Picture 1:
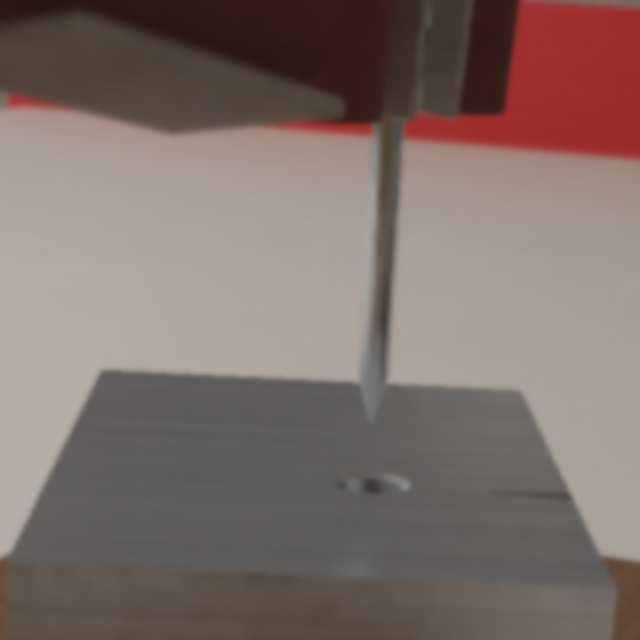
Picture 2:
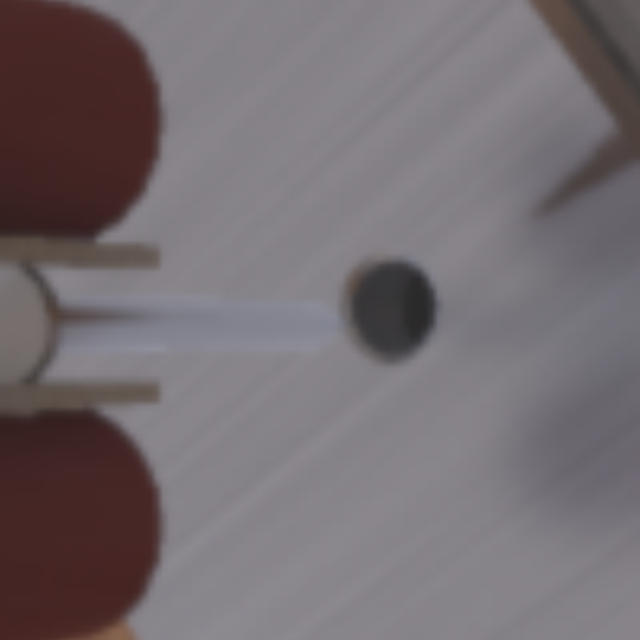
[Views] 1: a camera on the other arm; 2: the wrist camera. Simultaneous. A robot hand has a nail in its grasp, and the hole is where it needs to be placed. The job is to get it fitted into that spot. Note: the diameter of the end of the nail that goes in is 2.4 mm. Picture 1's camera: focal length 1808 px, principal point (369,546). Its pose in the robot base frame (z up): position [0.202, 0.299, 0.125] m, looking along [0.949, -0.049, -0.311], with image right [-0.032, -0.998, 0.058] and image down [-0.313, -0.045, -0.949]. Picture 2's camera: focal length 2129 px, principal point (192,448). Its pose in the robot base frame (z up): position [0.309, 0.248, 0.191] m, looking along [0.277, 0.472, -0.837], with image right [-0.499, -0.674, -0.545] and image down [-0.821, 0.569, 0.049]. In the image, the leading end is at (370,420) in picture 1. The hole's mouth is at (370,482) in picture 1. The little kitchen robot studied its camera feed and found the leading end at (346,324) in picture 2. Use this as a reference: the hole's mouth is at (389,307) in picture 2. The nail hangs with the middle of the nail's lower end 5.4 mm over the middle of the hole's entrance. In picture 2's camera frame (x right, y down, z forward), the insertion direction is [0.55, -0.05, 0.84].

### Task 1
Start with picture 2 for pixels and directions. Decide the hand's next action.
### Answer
It's lined up and straight, so guide it straight in.

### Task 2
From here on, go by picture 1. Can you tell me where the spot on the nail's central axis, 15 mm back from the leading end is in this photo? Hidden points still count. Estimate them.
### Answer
(382,232)

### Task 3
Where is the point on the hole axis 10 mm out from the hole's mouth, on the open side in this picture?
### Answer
(378,361)

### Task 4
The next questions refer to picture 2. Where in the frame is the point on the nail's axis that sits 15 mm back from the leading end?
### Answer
(195,324)

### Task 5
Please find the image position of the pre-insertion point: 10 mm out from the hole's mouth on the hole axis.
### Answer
(299,306)

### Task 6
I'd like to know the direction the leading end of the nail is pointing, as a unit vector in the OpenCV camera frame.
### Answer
[0.54, -0.05, 0.84]

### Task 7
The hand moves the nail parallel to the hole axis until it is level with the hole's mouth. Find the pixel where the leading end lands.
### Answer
(393,324)

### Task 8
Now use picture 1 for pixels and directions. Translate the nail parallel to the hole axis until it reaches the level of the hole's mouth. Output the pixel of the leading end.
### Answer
(367,485)

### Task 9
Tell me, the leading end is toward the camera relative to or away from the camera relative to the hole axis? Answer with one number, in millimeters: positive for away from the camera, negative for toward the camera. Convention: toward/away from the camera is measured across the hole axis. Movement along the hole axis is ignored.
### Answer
-0.9

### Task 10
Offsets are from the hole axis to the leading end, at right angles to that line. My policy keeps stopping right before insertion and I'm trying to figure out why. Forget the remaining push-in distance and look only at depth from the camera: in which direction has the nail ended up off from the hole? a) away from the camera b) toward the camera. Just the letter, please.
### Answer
b
